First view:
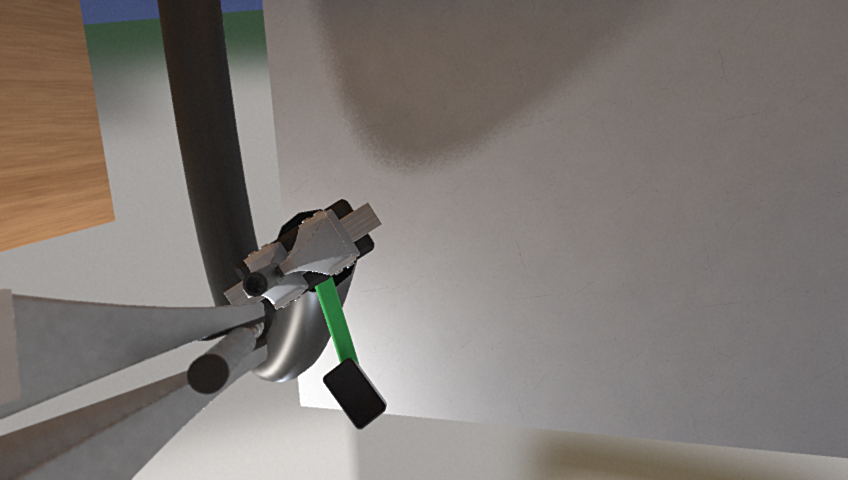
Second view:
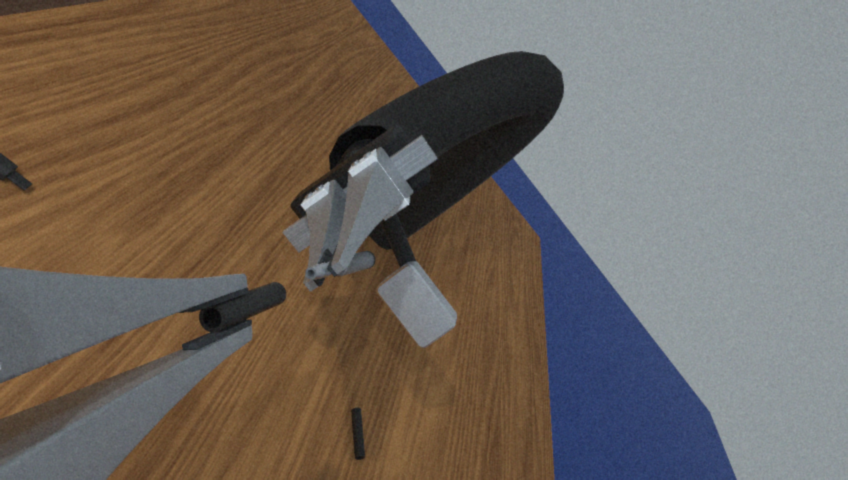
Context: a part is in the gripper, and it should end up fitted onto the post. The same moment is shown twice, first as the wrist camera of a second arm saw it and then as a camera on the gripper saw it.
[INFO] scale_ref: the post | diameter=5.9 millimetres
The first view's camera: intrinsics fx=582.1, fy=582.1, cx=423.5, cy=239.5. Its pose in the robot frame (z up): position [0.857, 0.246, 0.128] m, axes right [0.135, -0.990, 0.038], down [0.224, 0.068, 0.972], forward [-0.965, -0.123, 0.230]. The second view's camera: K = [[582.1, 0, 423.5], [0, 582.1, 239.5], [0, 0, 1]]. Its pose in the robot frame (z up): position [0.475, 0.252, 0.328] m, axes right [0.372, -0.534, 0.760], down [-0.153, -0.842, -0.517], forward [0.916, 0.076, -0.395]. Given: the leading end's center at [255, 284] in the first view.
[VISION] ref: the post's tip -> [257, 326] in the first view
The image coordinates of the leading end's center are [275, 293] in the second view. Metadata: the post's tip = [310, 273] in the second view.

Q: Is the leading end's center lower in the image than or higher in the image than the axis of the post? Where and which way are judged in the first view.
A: Higher
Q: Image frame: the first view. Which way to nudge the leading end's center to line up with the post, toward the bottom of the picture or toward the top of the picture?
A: Down
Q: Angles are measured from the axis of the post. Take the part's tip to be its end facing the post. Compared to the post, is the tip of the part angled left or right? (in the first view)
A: Left.
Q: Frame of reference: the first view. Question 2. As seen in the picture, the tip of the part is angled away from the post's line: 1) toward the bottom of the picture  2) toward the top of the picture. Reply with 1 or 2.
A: 1
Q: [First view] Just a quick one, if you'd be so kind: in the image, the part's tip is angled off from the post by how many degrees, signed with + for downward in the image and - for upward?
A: +2°
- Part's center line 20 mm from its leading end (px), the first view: [265, 278]
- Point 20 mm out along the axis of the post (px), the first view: [265, 317]
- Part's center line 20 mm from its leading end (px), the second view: [249, 303]
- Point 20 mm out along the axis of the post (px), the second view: [288, 278]
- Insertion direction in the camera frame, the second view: [0.20, -0.04, 0.98]
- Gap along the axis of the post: 4.6 mm
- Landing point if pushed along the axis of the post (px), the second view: [281, 292]
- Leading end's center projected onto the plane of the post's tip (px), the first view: [252, 285]
